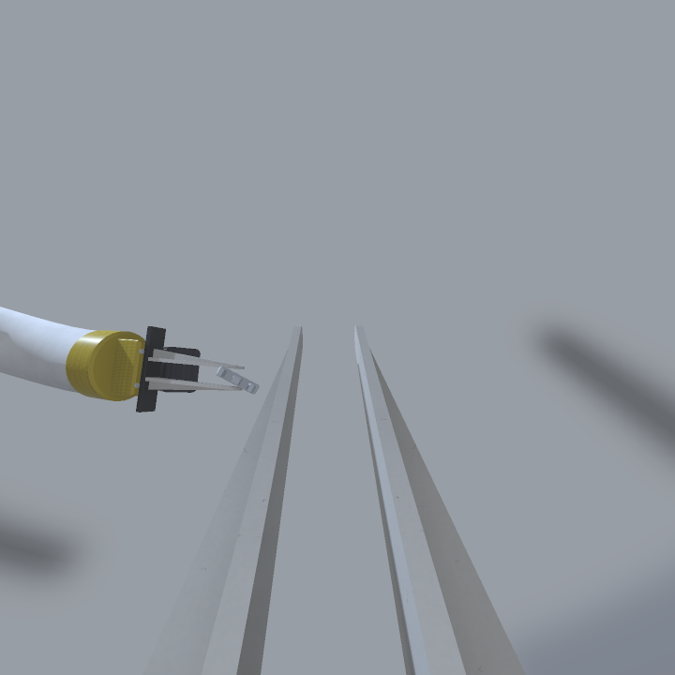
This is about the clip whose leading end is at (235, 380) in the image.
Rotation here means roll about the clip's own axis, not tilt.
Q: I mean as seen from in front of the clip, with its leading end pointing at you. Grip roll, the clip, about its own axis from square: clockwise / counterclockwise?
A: Clockwise
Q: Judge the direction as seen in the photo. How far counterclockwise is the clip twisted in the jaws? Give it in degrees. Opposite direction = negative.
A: -23
